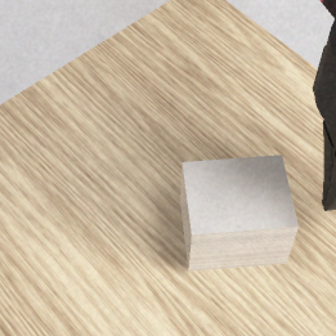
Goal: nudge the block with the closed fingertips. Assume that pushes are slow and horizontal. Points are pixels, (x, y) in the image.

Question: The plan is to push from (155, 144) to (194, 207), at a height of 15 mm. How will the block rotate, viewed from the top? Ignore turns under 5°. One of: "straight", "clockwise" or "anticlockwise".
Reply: anticlockwise
